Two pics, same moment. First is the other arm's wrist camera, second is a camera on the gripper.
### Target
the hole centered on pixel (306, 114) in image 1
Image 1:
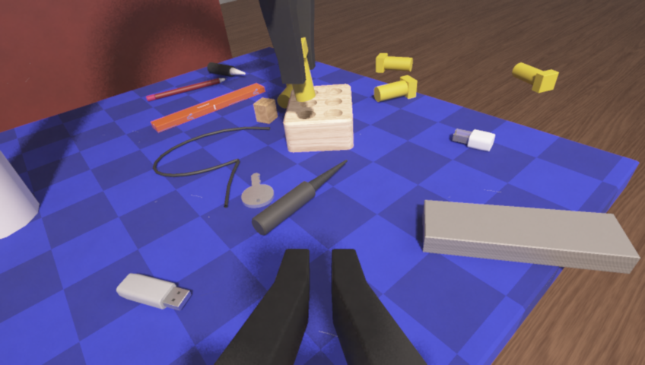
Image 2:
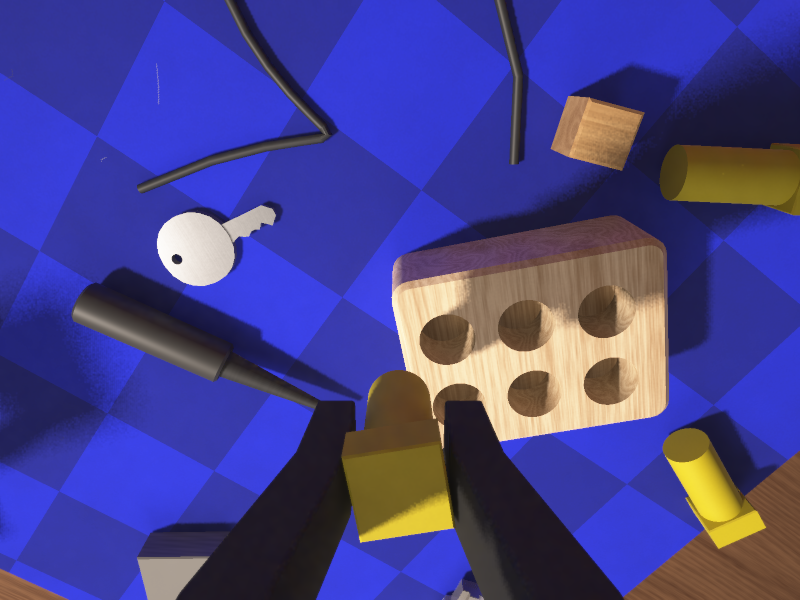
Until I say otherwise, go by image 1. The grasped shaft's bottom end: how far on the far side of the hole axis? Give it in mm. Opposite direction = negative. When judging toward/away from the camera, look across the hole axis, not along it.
-17.1
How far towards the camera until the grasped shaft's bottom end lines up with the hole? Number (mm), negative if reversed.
-17.1
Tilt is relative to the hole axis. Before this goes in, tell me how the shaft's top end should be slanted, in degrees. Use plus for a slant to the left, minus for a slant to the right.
-7.6°
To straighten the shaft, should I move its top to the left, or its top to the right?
Top to the right
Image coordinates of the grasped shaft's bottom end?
(305, 97)
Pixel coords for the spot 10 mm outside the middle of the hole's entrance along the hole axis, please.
(305, 105)
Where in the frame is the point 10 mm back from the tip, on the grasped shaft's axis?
(303, 86)
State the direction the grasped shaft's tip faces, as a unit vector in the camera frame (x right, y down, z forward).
[0.22, 0.79, 0.57]
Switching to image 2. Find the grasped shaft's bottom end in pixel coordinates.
(399, 399)
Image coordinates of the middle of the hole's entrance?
(447, 340)
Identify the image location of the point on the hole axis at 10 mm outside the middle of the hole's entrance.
(450, 354)
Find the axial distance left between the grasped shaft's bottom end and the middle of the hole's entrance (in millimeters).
25.3 mm
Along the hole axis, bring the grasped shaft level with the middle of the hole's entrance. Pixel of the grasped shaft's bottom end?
(399, 358)
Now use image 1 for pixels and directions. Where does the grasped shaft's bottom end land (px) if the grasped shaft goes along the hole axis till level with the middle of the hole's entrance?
(308, 122)
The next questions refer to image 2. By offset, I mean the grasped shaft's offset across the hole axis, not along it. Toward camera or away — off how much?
5.2 mm away from the camera.
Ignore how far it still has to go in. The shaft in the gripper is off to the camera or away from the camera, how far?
Away from the camera, 5.2 mm.
